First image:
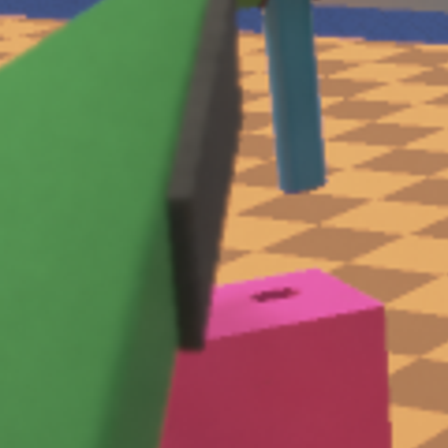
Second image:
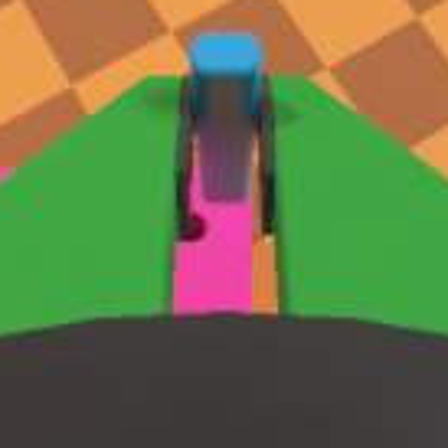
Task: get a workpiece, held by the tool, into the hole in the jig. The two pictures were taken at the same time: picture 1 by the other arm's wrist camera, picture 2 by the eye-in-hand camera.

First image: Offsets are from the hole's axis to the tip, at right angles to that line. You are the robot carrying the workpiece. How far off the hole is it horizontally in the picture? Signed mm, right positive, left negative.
+4.8 mm

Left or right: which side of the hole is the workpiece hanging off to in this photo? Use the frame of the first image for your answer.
right

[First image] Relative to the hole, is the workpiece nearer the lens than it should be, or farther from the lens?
Farther

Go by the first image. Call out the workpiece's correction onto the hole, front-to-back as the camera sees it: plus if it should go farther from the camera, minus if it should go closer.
-4.0 mm

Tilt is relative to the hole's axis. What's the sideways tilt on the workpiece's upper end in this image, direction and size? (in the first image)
Left, 2°

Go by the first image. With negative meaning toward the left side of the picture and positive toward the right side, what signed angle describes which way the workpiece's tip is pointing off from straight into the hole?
+2°

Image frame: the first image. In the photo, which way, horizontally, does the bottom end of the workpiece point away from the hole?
Right
